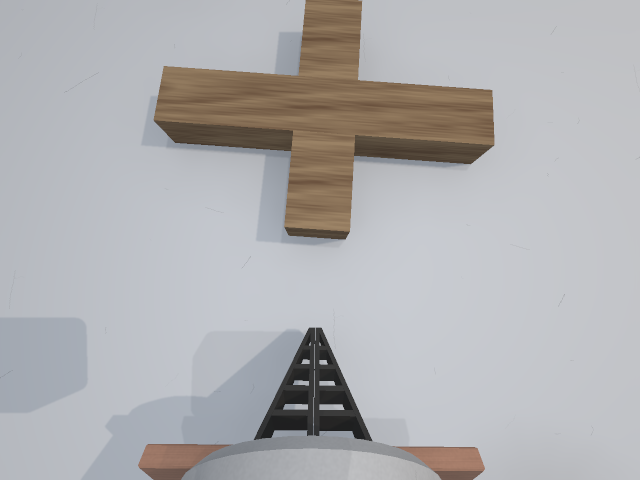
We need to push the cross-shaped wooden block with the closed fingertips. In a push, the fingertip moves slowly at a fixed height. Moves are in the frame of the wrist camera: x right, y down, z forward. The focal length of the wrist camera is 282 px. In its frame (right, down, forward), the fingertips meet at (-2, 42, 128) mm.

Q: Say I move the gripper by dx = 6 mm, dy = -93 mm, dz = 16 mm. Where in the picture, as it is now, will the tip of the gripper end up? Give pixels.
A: (327, 139)

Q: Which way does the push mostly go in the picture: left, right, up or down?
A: up

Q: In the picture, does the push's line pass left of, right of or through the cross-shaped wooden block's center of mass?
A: Through it

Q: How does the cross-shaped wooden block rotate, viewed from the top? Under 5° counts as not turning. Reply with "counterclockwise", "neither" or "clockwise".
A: neither
